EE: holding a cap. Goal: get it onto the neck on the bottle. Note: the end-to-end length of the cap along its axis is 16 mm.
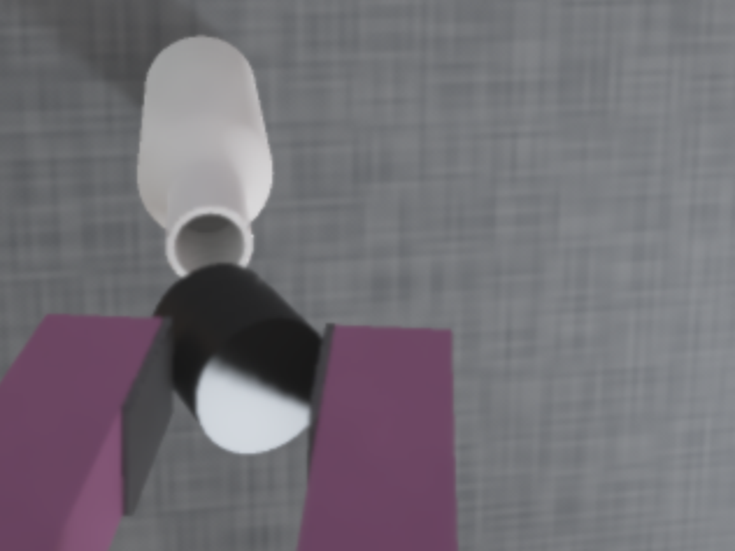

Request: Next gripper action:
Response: Swing the cap's back end 19.9 degrees to the left and 2.4 degrees toward the viewer, pivoting on its leading end. Move the cap 4 mm toward the viewer. Then slide it straight on.
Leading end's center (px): (211,324)
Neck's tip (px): (209,246)
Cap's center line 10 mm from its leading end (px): (244,361)
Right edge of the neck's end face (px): (252,242)
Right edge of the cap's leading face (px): (272,308)
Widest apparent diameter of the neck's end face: 87 px
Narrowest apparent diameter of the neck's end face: 80 px
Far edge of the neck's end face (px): (211,286)
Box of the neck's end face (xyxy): [166, 205, 252, 286]
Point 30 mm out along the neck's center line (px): (215,351)
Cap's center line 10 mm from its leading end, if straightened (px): (213,363)
